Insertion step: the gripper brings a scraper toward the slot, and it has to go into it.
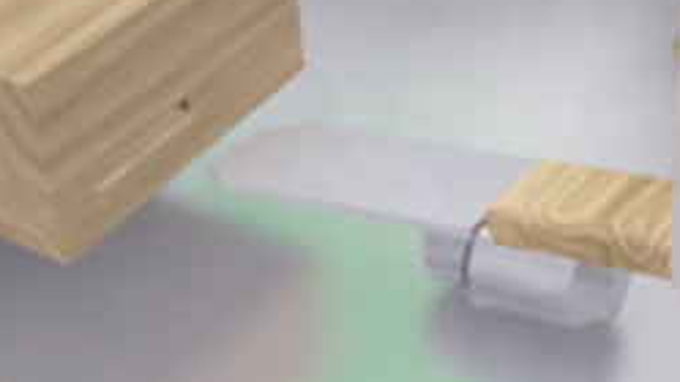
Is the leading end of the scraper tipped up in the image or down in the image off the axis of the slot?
down

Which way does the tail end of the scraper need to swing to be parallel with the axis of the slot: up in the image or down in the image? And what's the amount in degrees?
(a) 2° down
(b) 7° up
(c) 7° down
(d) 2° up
c

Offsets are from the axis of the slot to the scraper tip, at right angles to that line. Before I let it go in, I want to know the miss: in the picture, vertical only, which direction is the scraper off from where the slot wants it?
Up

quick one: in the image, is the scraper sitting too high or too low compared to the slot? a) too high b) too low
a

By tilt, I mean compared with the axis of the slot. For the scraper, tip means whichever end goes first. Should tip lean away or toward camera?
toward

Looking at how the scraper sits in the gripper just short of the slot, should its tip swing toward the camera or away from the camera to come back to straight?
Its tip should swing 6° toward the camera.

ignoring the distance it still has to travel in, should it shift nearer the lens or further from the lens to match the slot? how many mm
further from the lens, 5 mm

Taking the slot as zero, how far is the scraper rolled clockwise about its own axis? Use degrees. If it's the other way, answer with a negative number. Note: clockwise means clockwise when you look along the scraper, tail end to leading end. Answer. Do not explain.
8

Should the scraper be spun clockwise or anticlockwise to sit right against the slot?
anticlockwise
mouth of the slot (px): [146, 142]
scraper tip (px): [235, 147]
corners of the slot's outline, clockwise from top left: [95, 174], [191, 98], [193, 113], [98, 189]
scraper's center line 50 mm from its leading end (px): [462, 189]
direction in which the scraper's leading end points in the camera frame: [-0.84, -0.16, 0.51]
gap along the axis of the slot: 23 mm
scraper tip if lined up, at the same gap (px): [239, 177]
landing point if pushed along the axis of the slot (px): [140, 113]
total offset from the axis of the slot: 7 mm
